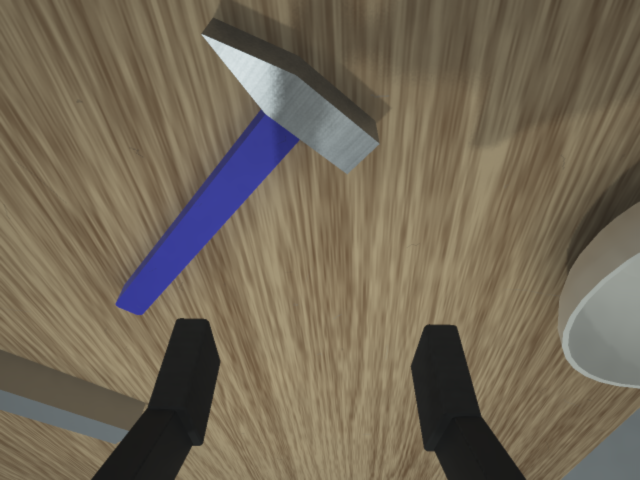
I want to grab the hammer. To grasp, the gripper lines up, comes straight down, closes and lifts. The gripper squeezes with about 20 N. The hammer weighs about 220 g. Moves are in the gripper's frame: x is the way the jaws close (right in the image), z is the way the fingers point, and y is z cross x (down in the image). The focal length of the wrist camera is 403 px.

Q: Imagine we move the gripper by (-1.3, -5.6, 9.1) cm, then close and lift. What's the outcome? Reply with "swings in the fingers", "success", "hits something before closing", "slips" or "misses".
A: success

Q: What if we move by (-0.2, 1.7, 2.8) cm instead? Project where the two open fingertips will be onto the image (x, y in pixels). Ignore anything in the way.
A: (231, 304) and (393, 308)

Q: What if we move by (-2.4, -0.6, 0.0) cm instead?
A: (136, 330) and (344, 335)

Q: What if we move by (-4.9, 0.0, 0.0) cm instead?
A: (66, 338) and (268, 343)

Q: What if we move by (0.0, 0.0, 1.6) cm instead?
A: (224, 302) and (409, 306)

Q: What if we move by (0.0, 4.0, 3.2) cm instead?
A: (243, 330) and (389, 333)

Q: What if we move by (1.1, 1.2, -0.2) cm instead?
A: (253, 365) and (444, 369)

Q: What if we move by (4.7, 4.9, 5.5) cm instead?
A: (343, 304) and (472, 307)
